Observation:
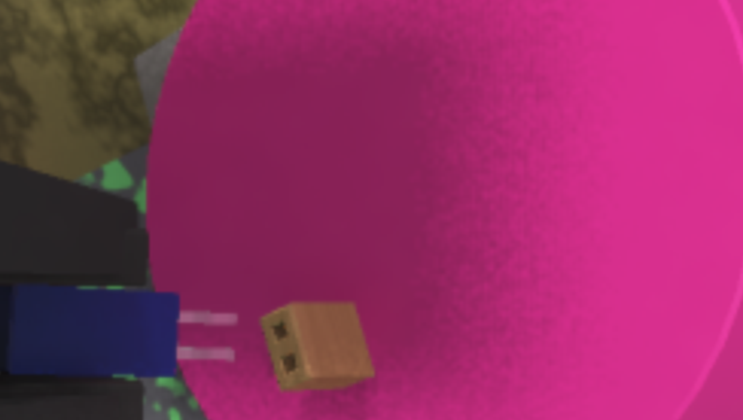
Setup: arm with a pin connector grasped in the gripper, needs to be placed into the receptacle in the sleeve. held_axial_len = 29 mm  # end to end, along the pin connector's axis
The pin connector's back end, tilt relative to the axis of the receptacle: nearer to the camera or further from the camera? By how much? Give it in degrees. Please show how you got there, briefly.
Leading end at (232, 336)
20 mm back along its center line: (74, 330)
If it were straight, that would be at (88, 338)
The difference has a component of 15.1 px further from the camera
At about 7.63 px/mm, that's 15.1 / 7.63 = 2.0 mm
Its back end leans asin(2.0 / 20) = 6° that way, so its leading end points nearer to the camera
Answer: further, 6 deg
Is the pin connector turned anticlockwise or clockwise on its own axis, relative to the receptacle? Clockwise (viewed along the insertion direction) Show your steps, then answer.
Across its leading end, its midline runs from (230, 359) to (233, 314)
Matched to the receptacle, that would run from (237, 358) to (227, 315)
So it's rolled about 23° clockwise
Answer: clockwise
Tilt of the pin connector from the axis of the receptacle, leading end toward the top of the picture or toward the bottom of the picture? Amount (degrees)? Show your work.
Leading end at (232, 336)
20 mm back along its center line: (74, 330)
If it were straight, that would be at (88, 338)
The difference has a component of 8.8 px toward the top of the picture
At about 10.93 px/mm, that's 8.8 / 10.93 = 0.8 mm
Its back end leans asin(0.8 / 20) = 2° that way, so its leading end points toward the bottom of the picture
Answer: down, 2 deg
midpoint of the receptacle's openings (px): (283, 347)
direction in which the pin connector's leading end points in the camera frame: [0.79, 0.04, 0.61]
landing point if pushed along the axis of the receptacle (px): (280, 336)
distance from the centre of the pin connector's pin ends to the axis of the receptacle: 1.2 mm
